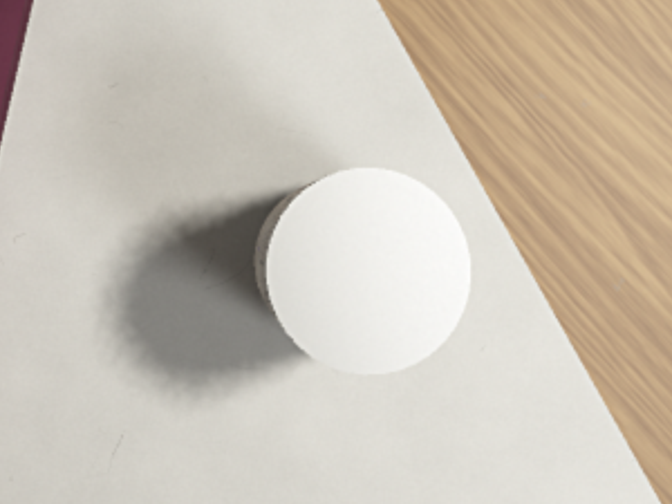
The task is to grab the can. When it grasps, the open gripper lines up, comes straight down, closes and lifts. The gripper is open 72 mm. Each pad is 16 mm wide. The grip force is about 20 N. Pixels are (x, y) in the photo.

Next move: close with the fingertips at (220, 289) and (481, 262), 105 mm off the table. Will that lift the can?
Yes
